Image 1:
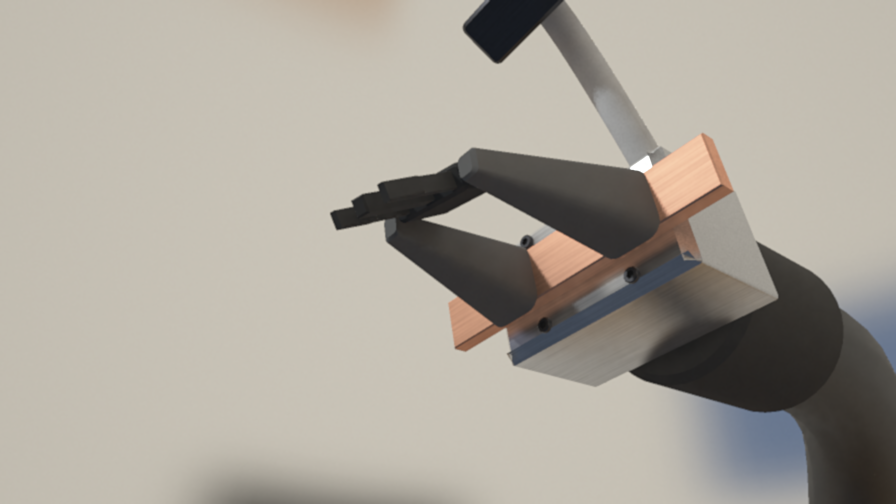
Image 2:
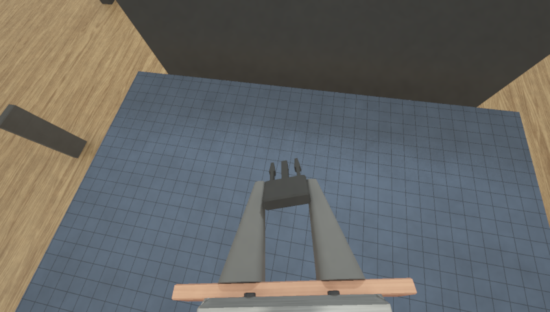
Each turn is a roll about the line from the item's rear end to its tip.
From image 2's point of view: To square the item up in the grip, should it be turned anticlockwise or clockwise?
Clockwise
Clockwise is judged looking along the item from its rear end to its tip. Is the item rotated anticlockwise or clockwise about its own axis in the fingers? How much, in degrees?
Anticlockwise, 8.5 deg
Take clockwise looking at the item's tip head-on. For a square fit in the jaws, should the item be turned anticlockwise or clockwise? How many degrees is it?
Anticlockwise, 8.5 deg
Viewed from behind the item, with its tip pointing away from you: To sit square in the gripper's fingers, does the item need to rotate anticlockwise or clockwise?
Clockwise
